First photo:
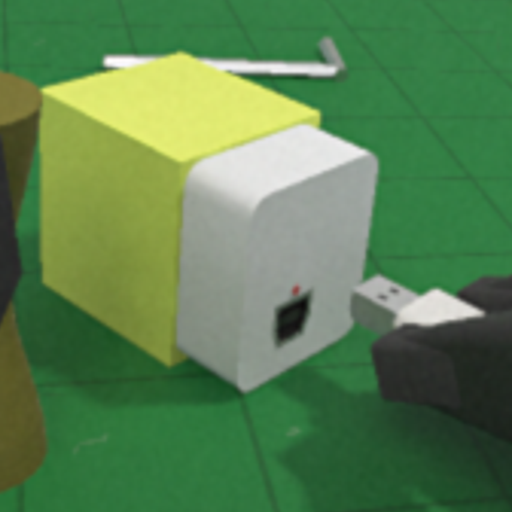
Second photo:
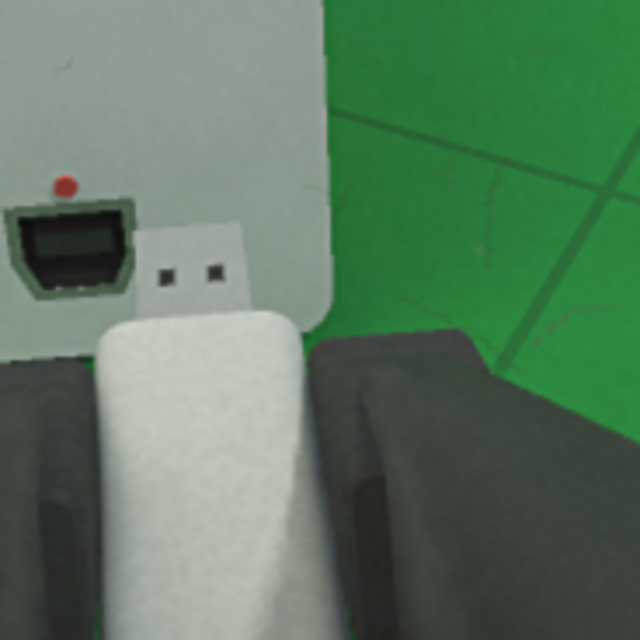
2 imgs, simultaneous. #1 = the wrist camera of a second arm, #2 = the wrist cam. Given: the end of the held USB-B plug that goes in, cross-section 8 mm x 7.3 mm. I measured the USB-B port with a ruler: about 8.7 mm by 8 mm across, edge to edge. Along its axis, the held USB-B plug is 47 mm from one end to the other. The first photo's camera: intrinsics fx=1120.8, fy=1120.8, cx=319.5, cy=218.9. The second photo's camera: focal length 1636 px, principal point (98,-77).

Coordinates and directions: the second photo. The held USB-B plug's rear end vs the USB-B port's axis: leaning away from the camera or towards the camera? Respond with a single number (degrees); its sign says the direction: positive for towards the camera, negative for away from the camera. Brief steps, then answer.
If it were straight, the held USB-B plug would be seen about 41° from end-on
It's seen about 41° from end-on
Its rear end leans 41 - 41 = 0°
Final answer: 0
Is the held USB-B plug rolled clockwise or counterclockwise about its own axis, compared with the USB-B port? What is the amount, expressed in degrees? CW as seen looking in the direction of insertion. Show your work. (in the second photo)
Across its tip, its midline runs from (138,266) to (242,257)
Matched to the USB-B port, that would run from (138,266) to (242,257)
So it's rolled about 0°
Final answer: 0°
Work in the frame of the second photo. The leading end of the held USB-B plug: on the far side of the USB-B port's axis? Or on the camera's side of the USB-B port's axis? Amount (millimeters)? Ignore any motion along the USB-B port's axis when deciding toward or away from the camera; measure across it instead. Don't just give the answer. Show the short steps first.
The second photo: tip at (190,261), USB-B port at (74,250)
The first photo: tip at (362,297), USB-B port at (291,319)
Let g be the gap along the axis, d the offset away from the second photo's camera, and s the offset to the right in the second photo
s ≈ 9.2 mm
In the second photo it looks 0.8 mm out along the axis: 0.65 g + 0.76 d - 0.04 s = 0.8
In the first photo it looks -10.3 mm across the axis (down is positive): 0.8 d - 0.6 s = -10.3
Solving: g = 8.8 mm, d = -6.0 mm
Final answer: 6.0 mm to the camera's side
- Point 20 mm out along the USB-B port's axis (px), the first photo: (373,367)
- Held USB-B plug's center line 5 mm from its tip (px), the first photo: (382,309)
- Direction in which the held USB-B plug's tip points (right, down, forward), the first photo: [-0.75, -0.38, 0.54]
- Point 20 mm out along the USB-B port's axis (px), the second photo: (73,433)
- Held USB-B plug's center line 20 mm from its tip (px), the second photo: (208,465)
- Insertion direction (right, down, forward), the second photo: [-0.01, -0.48, 0.87]
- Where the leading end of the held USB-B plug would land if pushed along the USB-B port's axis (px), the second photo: (183,188)
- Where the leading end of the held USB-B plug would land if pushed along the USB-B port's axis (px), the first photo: (327,279)
